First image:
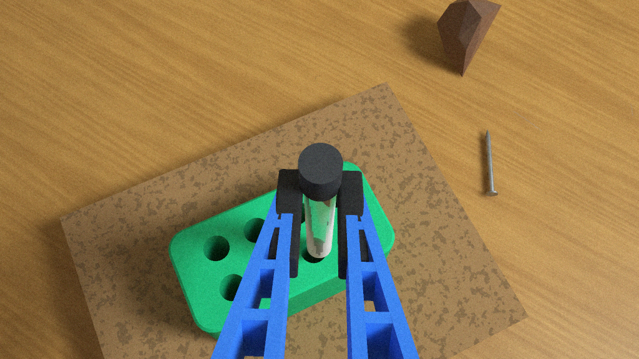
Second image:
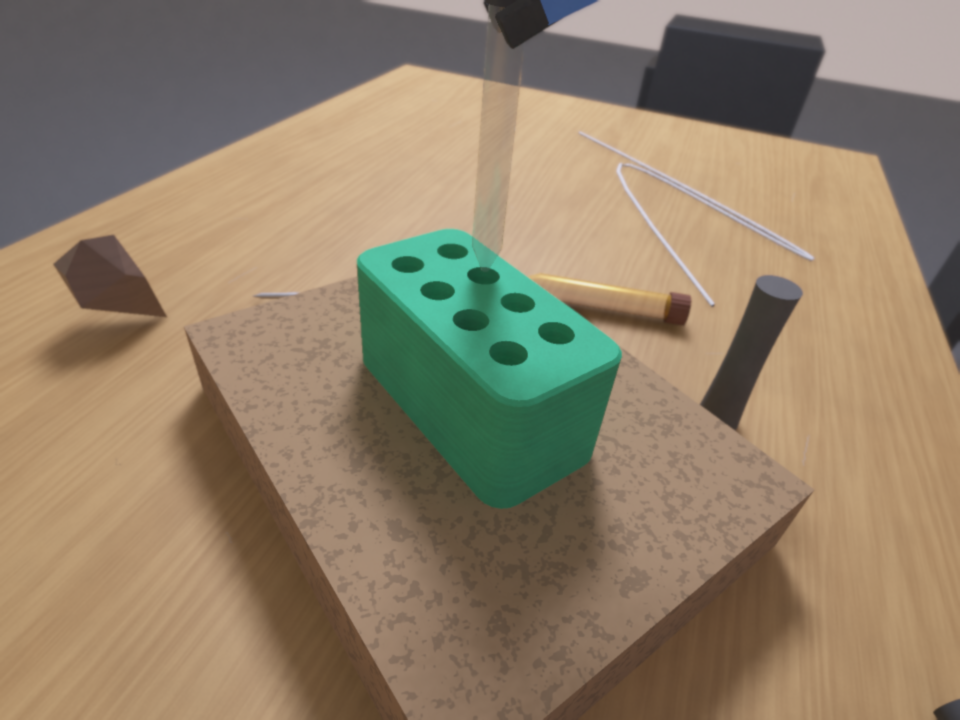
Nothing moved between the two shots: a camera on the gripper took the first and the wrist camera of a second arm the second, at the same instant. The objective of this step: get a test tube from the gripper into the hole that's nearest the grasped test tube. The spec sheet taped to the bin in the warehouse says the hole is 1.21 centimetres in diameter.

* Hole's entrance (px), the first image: (313, 250)
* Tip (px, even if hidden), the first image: (319, 251)
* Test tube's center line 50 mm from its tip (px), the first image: (319, 216)
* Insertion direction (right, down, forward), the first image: [-0.01, 0.38, 0.93]
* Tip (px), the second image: (484, 269)
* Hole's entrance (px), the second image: (483, 275)
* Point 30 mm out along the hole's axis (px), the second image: (490, 198)
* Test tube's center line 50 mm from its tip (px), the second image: (497, 131)
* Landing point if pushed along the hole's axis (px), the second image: (484, 271)
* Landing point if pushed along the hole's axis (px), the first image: (319, 252)

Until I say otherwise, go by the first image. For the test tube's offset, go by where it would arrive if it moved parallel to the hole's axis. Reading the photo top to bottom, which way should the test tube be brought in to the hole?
Toward the top

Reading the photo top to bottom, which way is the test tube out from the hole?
Toward the bottom
